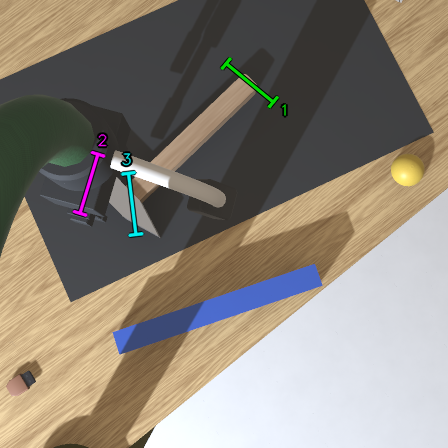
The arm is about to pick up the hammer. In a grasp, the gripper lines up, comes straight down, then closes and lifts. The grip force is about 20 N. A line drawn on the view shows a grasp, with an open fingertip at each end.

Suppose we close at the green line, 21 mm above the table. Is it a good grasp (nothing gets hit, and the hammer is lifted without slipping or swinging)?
No.
